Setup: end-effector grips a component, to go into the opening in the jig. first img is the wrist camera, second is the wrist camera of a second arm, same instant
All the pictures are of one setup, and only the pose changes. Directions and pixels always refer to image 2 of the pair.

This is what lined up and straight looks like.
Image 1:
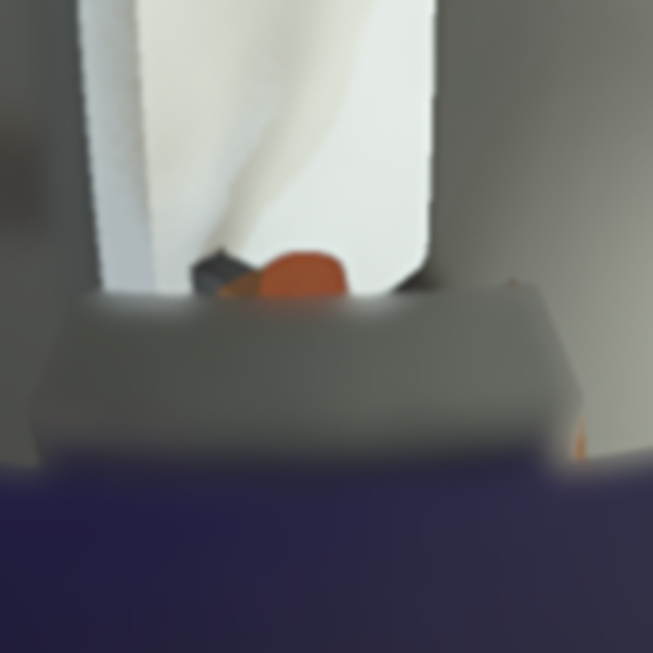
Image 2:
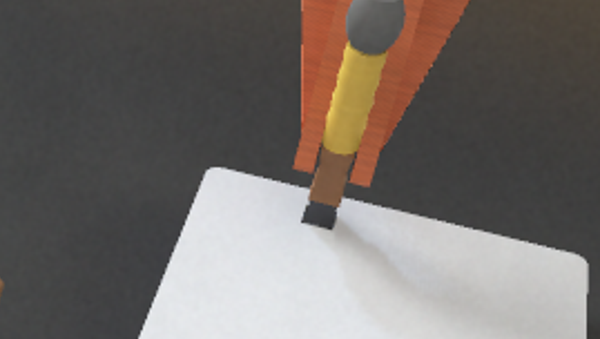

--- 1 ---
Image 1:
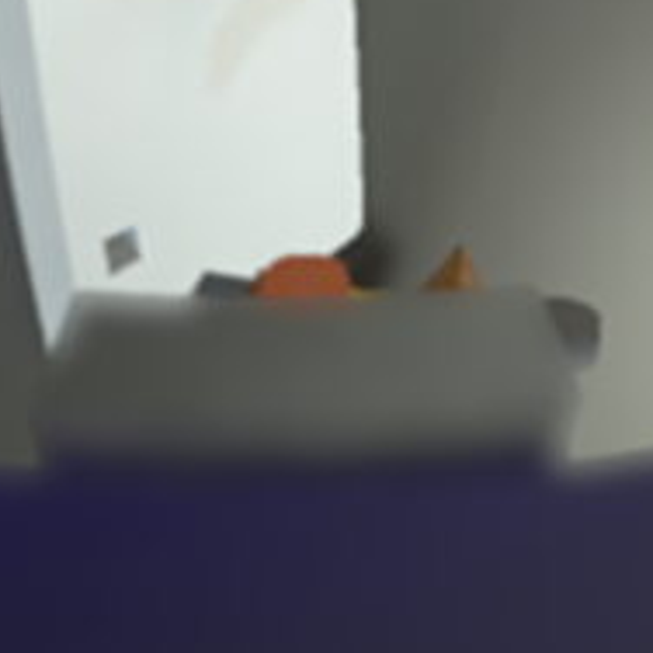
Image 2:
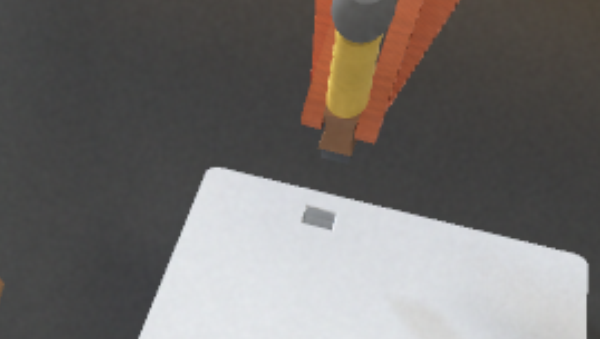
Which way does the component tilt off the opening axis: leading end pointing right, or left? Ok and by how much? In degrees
right, 3°

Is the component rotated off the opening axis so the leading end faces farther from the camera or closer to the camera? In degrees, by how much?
farther, 26°

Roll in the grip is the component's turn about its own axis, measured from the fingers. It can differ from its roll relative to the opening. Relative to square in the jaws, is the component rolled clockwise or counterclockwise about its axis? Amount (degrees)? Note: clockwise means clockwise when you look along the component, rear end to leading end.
0°
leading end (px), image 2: (338, 149)

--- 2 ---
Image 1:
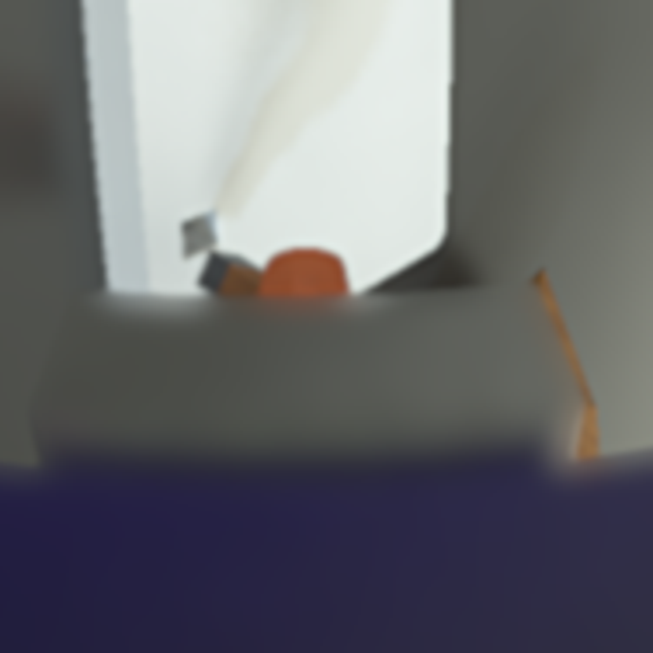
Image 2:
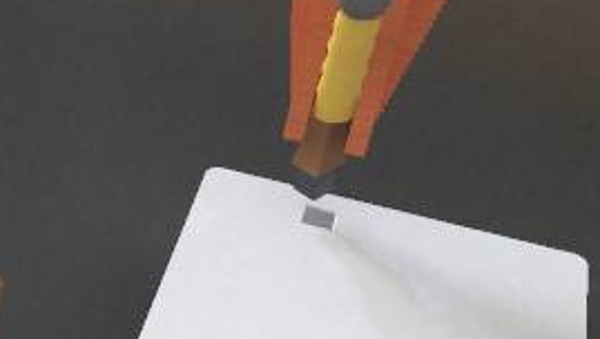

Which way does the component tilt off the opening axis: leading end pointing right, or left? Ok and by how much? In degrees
0°

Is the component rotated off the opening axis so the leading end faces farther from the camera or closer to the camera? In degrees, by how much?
closer, 1°

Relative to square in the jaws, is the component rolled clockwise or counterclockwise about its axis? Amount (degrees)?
clockwise, 30°
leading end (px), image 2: (311, 190)

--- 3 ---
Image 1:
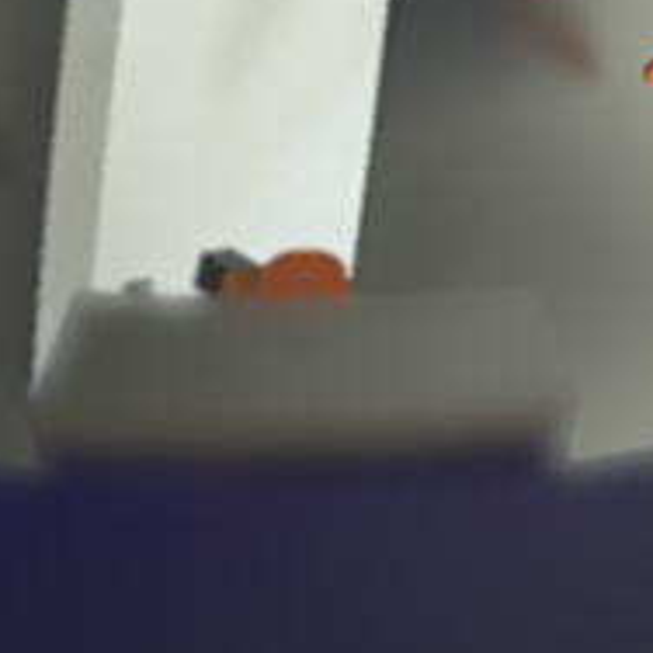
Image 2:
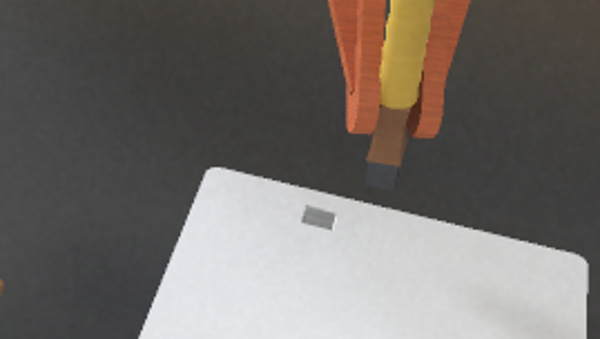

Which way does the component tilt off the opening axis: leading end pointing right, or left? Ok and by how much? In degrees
right, 6°

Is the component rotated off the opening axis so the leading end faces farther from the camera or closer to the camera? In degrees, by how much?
closer, 1°
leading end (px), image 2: (381, 180)

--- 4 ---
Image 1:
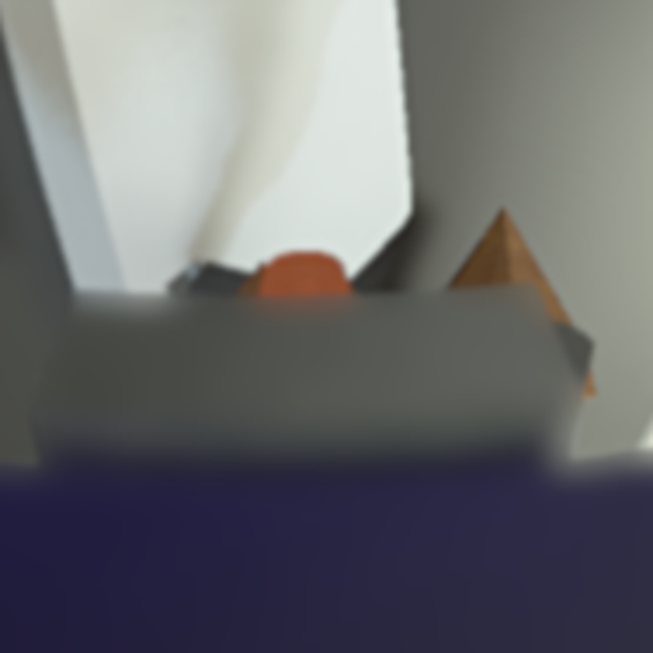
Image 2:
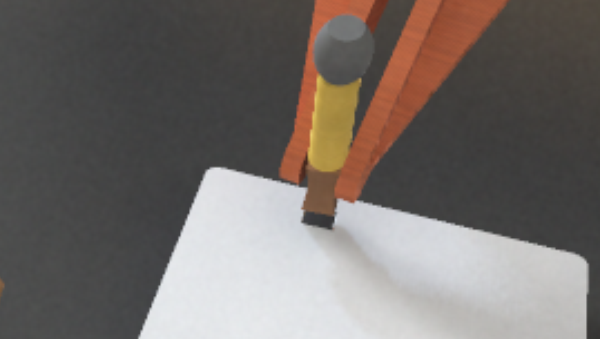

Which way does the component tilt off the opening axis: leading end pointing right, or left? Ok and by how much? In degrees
right, 5°

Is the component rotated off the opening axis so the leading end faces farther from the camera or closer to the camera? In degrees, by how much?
farther, 14°

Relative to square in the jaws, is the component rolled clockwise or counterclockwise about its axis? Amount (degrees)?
counterclockwise, 10°
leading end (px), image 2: (319, 216)
